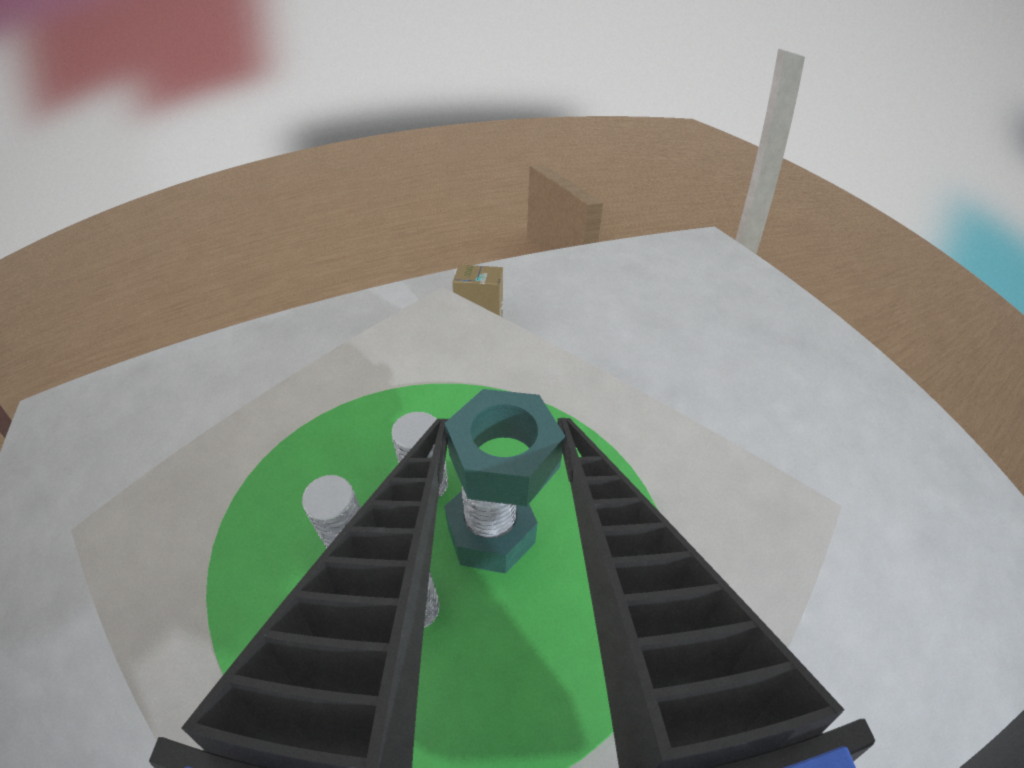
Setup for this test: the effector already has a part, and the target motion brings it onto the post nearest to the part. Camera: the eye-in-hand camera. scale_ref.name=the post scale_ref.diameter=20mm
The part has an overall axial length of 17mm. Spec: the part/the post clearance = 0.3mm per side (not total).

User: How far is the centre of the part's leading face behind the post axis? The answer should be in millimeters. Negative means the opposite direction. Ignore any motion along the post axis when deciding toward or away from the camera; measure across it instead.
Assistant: 0
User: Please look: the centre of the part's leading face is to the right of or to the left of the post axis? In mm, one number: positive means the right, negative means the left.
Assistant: 5
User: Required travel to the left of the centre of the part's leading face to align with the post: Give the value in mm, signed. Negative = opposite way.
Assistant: 5
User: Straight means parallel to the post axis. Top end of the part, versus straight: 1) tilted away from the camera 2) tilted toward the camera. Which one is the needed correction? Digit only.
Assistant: 1
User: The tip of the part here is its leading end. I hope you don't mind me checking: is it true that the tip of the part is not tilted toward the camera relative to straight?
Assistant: Yes
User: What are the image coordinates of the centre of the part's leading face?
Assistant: (504,462)
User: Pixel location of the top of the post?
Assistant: (489,484)
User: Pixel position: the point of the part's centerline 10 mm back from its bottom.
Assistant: (504,443)
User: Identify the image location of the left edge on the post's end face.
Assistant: (463,484)
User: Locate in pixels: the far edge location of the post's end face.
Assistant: (489,463)
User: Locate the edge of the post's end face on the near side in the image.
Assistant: (489,505)
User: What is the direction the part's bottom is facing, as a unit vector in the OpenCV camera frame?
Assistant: [-0.02, 0.70, 0.71]
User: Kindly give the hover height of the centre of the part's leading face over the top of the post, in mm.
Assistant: 13
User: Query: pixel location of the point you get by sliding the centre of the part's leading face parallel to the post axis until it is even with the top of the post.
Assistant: (503,484)
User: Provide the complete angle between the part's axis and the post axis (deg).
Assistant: 2
